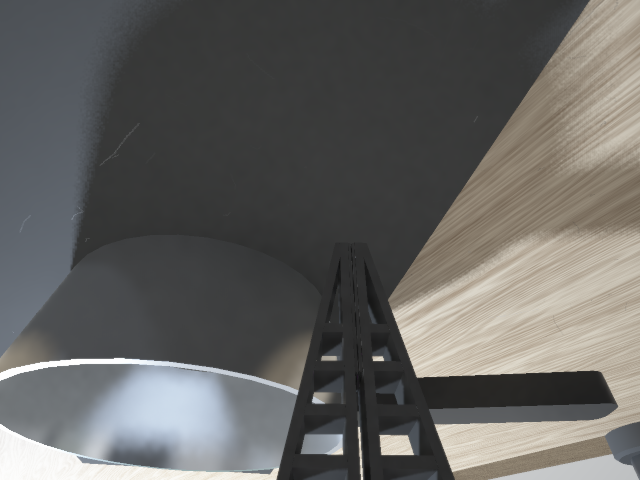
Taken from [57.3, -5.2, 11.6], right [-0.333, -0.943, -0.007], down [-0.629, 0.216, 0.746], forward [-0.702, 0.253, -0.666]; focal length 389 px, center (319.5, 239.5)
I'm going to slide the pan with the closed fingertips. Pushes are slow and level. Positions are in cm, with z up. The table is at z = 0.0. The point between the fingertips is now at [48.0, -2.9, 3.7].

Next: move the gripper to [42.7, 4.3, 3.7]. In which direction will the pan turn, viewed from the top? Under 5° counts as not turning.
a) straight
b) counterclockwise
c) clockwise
a

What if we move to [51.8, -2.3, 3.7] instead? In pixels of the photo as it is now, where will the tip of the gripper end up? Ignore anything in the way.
[286, 173]

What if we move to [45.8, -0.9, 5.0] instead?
[314, 335]

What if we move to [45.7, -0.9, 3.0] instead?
[315, 289]
